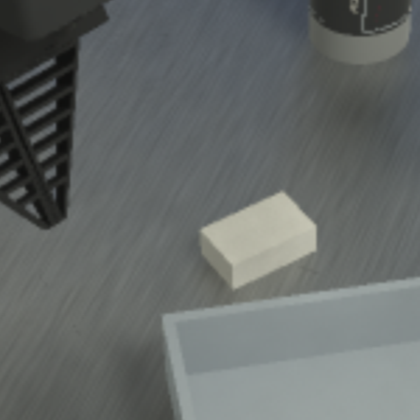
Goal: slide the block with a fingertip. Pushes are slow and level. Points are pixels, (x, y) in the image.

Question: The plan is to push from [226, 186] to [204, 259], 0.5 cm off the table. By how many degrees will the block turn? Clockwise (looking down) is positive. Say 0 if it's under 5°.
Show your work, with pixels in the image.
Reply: In the image, it goes mostly down.
The center of mass is at [258, 239].
The push's line passes left of the center of mass.
Pushing down, left of the center of mass, turns it counterclockwise.
Answer: -20
